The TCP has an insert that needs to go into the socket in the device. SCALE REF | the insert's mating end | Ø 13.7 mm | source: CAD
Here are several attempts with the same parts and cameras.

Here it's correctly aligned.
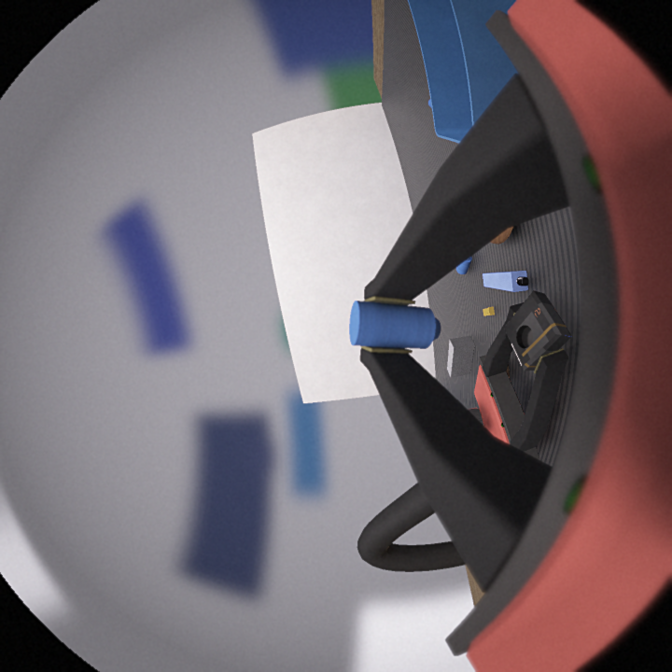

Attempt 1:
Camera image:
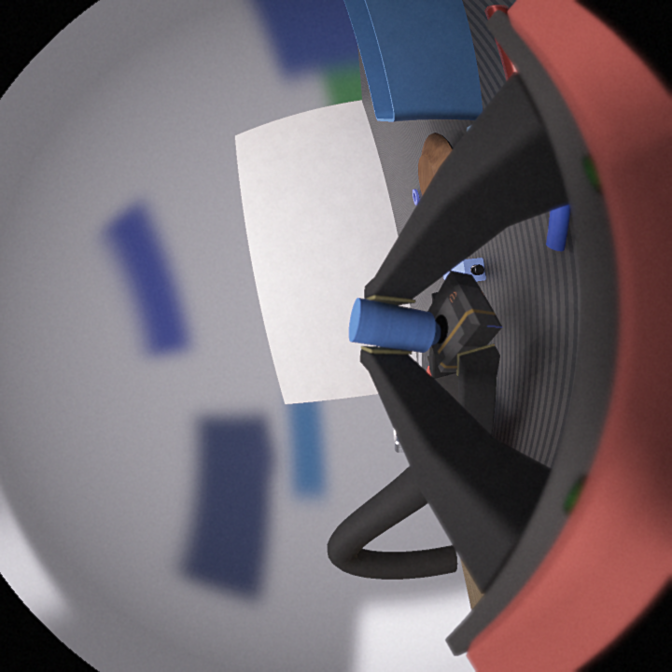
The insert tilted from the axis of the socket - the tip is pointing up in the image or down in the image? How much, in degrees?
5.5° down
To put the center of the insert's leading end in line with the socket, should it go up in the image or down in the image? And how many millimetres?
2.6 mm up
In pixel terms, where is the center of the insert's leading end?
[435, 334]

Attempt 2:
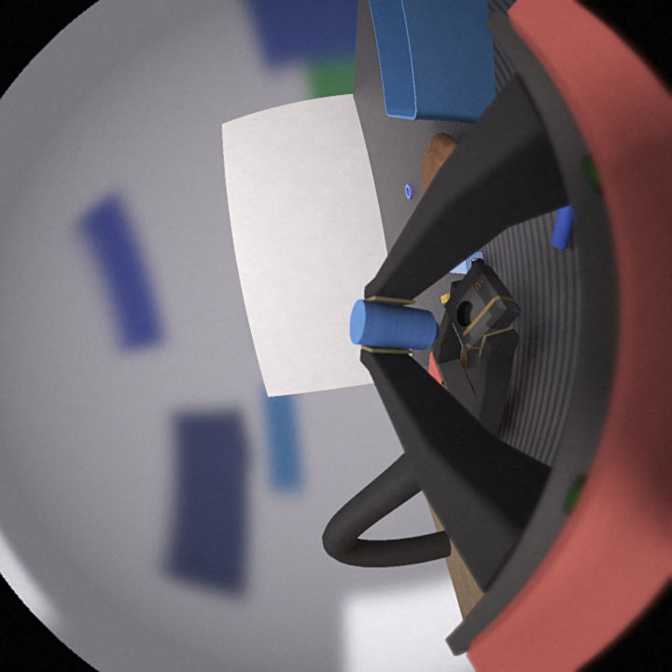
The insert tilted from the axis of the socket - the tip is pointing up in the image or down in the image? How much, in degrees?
2.7° down
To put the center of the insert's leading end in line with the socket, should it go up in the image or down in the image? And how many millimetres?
11.0 mm up
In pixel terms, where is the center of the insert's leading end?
[433, 331]
